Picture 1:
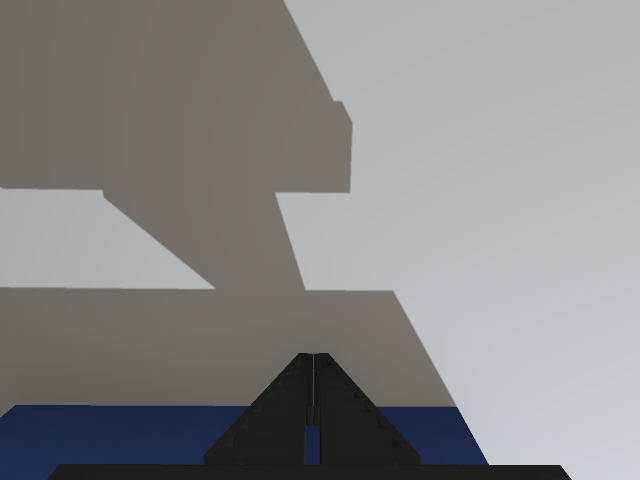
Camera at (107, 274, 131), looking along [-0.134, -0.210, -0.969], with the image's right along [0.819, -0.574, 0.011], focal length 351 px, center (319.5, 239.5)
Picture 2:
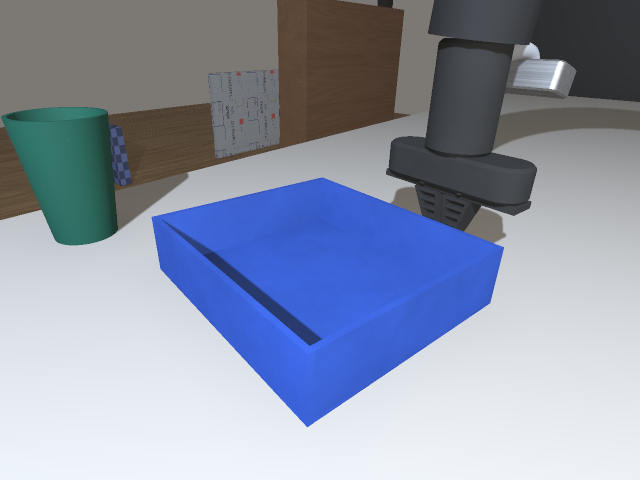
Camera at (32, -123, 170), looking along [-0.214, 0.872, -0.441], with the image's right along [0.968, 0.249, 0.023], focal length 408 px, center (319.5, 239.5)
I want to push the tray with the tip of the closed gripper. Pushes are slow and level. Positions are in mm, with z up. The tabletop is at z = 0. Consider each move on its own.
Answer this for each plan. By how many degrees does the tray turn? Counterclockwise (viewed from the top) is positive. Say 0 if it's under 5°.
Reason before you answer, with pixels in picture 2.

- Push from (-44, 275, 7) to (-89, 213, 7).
Center of mass: (317, 269)
Path: (340, 210) to (281, 228)
Looking along the push, its line passes 90 mm right of the center of mass.
Pushing on the right turns it counterclockwise.
Answer: 20

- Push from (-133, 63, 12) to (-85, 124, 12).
Center of mass: (317, 269)
Path: (140, 304) to (247, 269)
Looking along the push, its line passes 33 mm left of the center of mass.
Pushing on the left turns it clockwise.
Answer: -6

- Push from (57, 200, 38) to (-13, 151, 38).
Center of mass: (317, 269)
Path: (444, 222) to (348, 236)
Looking along the push, its line passes 1 mm right of the center of mass.
That leaves almost no lever to turn it.
Answer: 0

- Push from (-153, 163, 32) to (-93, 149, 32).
Center of mass: (317, 269)
Path: (190, 215) to (249, 230)
The line of the push goes through the center of mass.
That leaves almost no lever to turn it.
Answer: 0

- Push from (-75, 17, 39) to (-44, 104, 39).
Center of mass: (317, 269)
Path: (175, 330) to (291, 257)
Looking along the push, its line passes 1 mm right of the center of mass.
That leaves almost no lever to turn it.
Answer: 0
